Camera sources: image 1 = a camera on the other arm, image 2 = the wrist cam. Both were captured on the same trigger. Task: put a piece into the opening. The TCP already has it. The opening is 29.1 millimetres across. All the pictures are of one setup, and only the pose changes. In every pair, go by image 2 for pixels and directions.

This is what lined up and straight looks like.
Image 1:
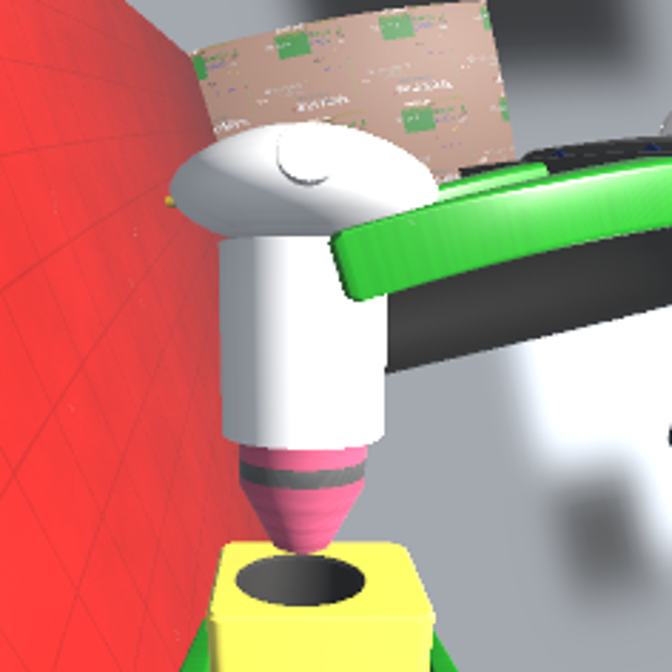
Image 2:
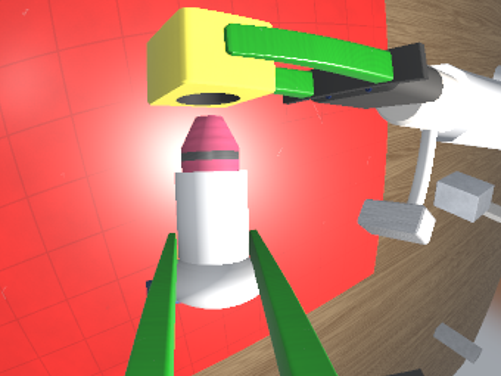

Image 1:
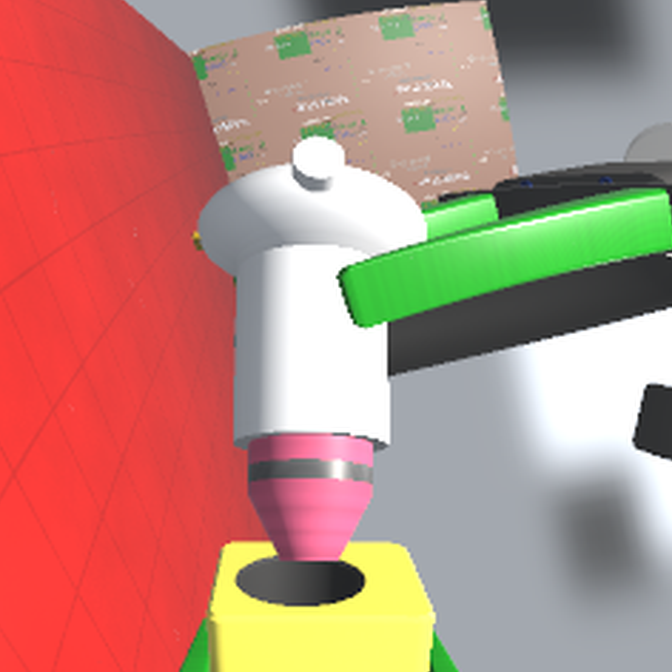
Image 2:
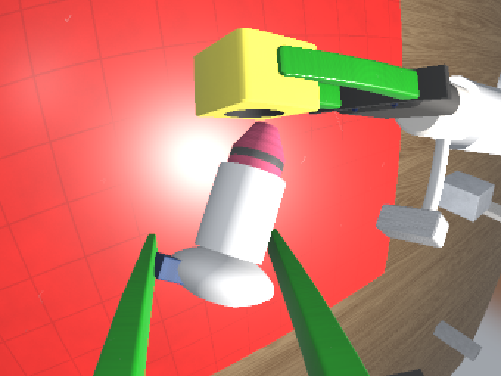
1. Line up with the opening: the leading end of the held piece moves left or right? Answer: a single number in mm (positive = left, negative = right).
6.0

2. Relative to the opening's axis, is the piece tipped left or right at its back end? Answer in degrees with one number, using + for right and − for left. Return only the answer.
-17

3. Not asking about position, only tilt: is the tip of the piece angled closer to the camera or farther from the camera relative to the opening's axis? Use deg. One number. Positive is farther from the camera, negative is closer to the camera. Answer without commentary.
14
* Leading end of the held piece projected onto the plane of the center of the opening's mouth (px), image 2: (266, 114)
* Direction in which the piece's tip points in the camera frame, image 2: [0.30, -0.95, -0.02]

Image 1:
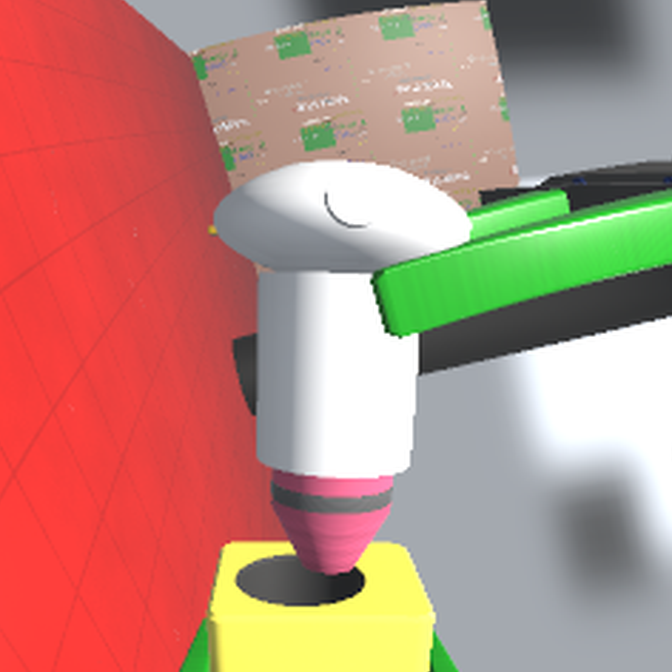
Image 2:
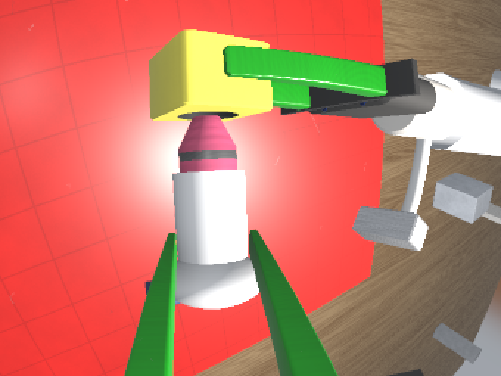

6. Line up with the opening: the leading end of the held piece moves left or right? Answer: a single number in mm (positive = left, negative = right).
-1.2

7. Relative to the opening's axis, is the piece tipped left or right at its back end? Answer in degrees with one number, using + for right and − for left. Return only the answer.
1

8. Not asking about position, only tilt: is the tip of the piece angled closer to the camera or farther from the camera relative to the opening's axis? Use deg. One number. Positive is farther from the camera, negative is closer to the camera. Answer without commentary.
1
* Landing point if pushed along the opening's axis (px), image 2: (205, 113)
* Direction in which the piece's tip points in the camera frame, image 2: [-0.05, -0.98, -0.19]

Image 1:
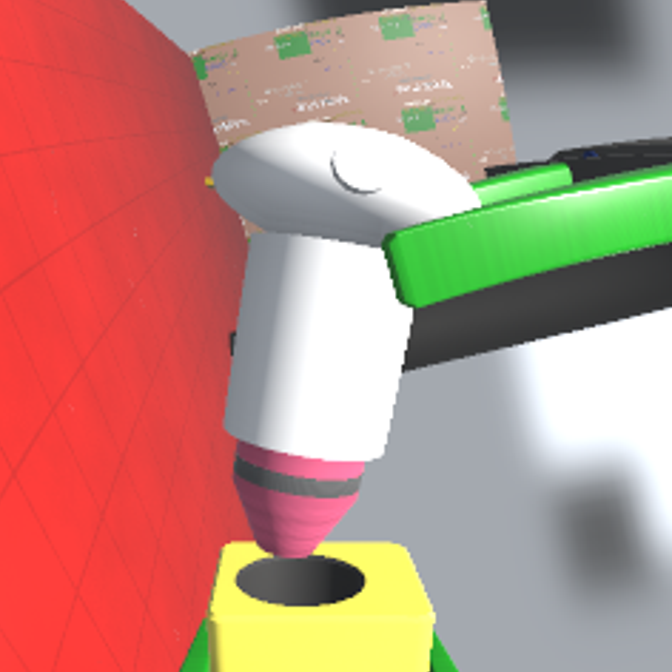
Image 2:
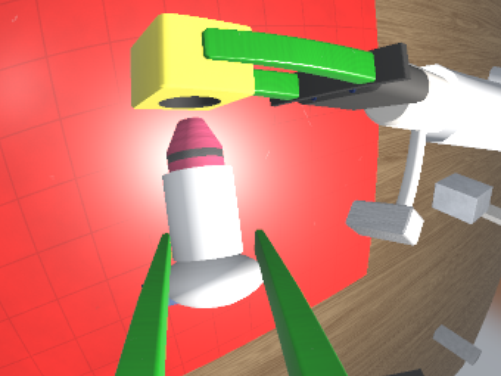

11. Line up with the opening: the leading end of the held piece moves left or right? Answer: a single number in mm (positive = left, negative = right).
0.1

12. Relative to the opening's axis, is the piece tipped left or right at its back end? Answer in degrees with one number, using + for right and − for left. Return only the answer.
5

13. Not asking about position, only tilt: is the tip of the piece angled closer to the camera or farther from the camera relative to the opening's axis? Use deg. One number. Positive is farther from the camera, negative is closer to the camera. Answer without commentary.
8
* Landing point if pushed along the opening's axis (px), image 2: (189, 104)
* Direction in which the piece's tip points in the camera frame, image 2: [-0.13, -0.99, -0.07]

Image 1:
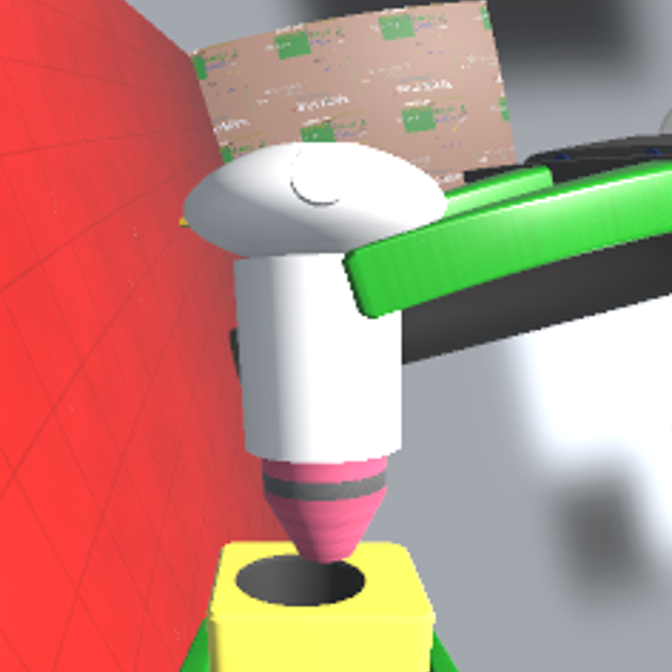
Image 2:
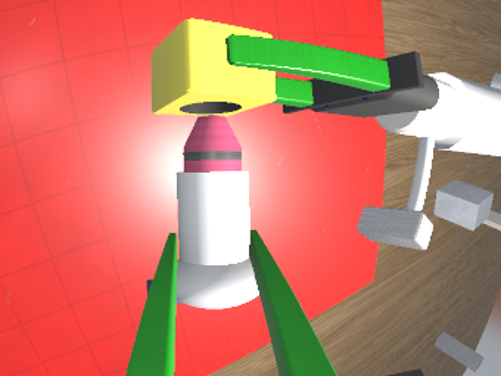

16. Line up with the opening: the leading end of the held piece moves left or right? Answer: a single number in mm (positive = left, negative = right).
0.3

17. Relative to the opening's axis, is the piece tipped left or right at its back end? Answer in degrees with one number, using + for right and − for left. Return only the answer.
-1

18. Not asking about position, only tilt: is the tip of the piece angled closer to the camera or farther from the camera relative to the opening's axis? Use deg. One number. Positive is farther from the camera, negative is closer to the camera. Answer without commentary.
-3
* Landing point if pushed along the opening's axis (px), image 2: (211, 105)
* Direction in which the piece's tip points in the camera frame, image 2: [-0.02, -0.98, -0.22]

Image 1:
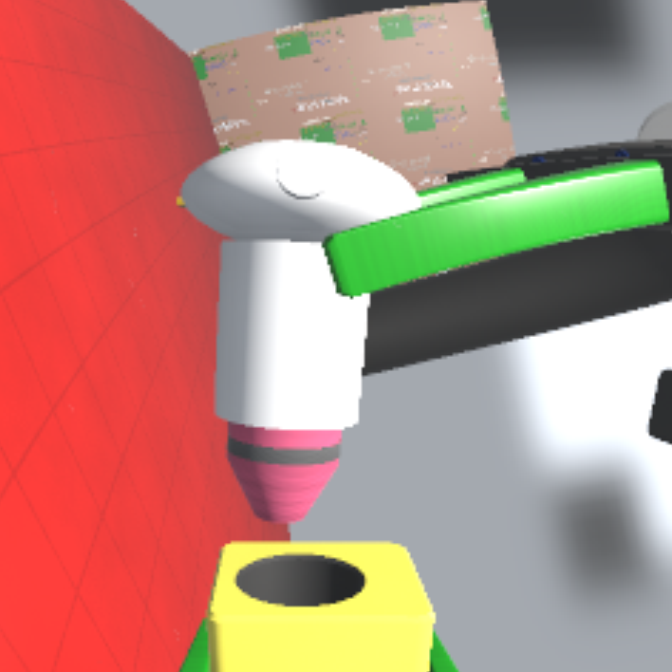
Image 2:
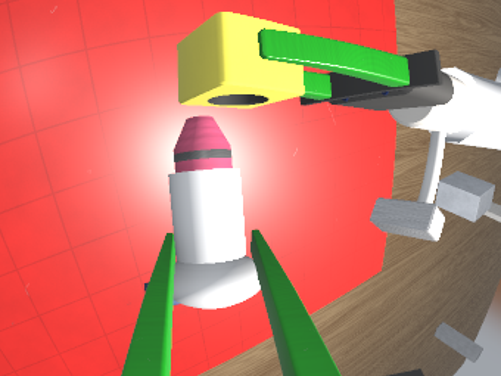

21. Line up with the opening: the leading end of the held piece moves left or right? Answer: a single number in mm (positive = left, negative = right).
-19.4

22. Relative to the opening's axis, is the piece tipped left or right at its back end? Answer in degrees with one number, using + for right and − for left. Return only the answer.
3

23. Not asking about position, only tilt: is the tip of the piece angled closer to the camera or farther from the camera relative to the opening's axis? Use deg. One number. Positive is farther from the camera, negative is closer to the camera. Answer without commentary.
2
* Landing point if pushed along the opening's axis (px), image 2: (198, 99)
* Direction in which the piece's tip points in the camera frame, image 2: [-0.08, -0.98, -0.16]
